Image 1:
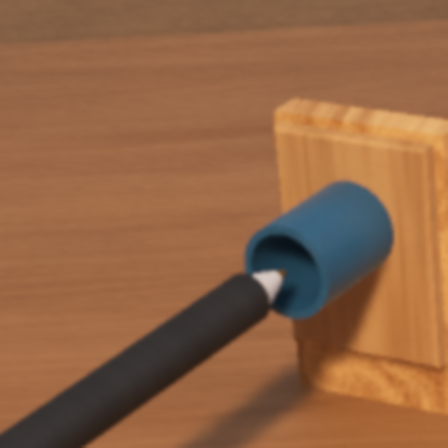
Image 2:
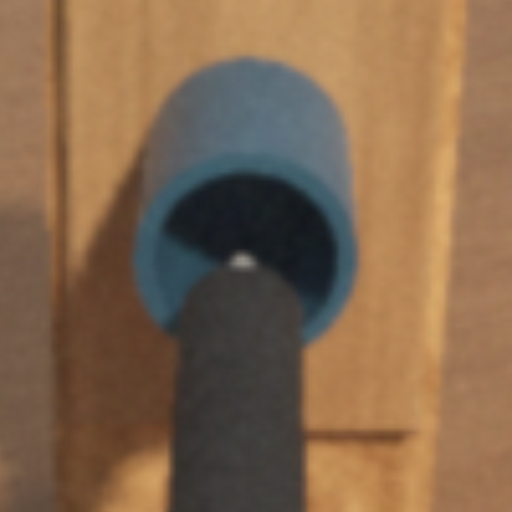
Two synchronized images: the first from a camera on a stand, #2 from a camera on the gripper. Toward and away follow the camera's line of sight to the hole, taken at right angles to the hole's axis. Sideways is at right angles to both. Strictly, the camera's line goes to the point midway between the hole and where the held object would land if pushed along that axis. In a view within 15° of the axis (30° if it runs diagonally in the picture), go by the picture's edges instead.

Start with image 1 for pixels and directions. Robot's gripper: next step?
It's lined up and straight, so slide it straight in.
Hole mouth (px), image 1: [285, 272]
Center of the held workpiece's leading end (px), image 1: [284, 272]
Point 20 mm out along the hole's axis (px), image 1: [232, 310]
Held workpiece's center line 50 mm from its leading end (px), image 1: [144, 370]
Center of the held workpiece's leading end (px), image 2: [242, 261]
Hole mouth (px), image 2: [245, 261]
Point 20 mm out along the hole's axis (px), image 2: [244, 351]
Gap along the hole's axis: 0.0002 m
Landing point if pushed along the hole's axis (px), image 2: [242, 260]
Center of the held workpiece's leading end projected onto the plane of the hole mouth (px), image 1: [284, 272]
